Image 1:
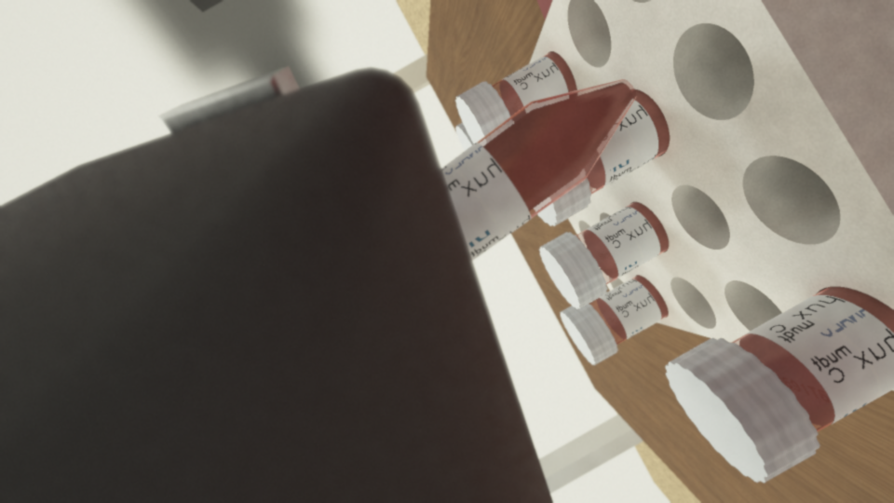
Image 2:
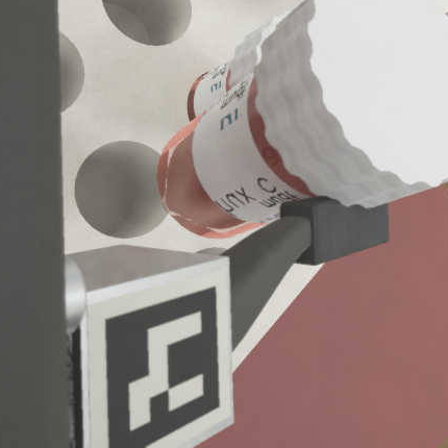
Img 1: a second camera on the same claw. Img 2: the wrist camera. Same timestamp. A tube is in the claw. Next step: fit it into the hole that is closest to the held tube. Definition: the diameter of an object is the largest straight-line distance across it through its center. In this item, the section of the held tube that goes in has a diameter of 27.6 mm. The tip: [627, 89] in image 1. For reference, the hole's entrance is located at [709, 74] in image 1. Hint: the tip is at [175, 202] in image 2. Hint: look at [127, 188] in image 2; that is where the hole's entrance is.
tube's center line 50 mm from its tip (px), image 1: [486, 193]
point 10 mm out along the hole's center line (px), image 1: [679, 91]
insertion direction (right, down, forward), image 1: [0.87, -0.49, 0.00]
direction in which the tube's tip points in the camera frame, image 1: [0.81, -0.59, -0.08]
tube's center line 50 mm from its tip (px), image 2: [271, 148]
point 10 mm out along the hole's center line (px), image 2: [139, 185]
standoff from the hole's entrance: 21.8 mm
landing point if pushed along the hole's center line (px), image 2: [146, 208]
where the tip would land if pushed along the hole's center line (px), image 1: [694, 52]
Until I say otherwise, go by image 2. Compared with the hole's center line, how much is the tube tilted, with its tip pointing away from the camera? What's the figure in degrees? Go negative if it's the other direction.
-2
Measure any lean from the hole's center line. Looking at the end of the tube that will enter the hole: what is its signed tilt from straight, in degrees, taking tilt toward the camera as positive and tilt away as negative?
2°
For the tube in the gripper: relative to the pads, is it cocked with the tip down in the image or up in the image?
down
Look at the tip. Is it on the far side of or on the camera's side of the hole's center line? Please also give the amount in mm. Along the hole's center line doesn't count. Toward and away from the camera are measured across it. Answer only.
far side, 4.1 mm
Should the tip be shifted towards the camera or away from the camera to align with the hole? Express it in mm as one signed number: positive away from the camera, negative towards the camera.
-4.1
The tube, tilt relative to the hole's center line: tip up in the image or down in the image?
down
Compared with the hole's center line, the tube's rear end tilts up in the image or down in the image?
up
